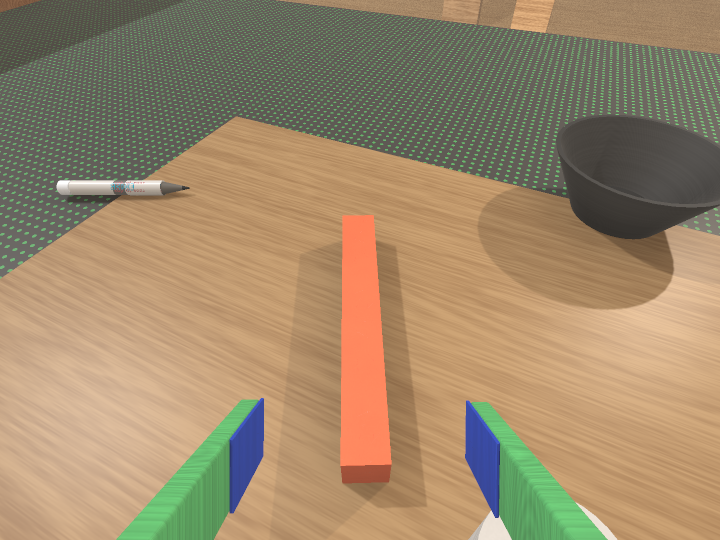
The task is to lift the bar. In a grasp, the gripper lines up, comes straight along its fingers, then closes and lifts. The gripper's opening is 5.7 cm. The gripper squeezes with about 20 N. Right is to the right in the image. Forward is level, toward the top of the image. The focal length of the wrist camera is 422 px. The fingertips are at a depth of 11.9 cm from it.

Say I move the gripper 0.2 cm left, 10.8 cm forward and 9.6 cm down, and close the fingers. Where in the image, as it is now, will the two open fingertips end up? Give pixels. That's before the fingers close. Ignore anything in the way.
(314, 323) and (405, 324)

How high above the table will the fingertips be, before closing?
1.2 cm

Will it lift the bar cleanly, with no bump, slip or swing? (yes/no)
yes
